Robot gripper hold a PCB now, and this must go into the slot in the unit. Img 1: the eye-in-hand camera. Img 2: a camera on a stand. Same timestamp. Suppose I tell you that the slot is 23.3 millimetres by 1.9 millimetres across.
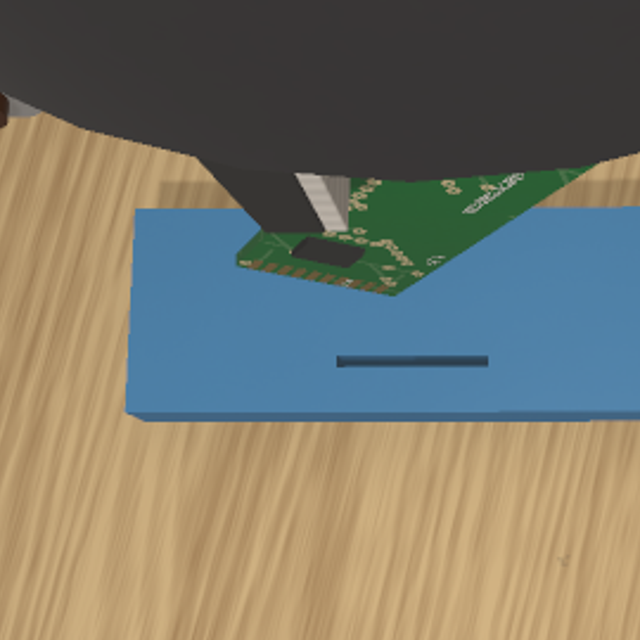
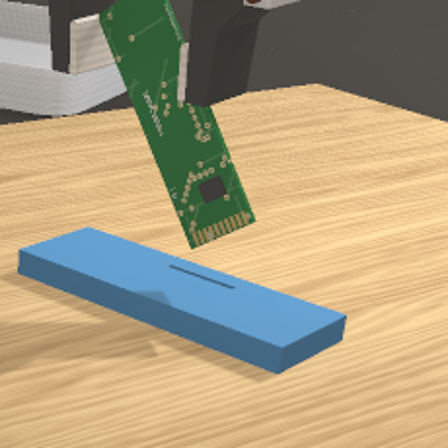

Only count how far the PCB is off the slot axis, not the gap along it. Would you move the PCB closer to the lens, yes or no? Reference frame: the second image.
No

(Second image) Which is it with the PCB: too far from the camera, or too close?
Too close to the camera, 12.3 mm.

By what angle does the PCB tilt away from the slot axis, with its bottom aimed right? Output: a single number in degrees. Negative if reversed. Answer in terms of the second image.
+29

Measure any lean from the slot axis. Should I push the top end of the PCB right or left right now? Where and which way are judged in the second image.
Right

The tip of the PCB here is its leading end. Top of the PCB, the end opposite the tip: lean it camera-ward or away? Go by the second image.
Camera-ward

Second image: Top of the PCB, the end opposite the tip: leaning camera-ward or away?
Away

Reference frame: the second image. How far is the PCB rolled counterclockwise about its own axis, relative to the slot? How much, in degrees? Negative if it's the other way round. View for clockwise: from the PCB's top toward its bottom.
0

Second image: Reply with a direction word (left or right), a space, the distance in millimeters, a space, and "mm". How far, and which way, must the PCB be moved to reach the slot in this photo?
left 4.7 mm

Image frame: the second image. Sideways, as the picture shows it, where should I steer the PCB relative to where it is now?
Further left
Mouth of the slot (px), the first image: [412, 361]
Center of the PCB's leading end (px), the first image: [317, 277]
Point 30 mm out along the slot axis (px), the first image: [376, 303]
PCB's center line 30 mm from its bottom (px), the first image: [412, 201]
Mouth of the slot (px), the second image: [201, 276]
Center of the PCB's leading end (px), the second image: [223, 236]
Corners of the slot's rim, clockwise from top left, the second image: [167, 266], [171, 265], [235, 287], [232, 289]
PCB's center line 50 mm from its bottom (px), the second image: [154, 64]
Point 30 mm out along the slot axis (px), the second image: [213, 176]
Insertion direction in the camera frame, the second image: [-0.04, 0.86, 0.50]
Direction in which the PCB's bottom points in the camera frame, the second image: [0.39, 0.91, 0.11]
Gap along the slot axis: 17.2 mm
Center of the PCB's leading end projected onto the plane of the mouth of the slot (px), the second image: [215, 294]
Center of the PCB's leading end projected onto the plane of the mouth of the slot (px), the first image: [344, 312]

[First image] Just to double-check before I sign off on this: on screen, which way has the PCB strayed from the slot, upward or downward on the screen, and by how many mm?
Upward, 7.7 mm

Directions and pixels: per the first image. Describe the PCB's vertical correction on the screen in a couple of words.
Move it down
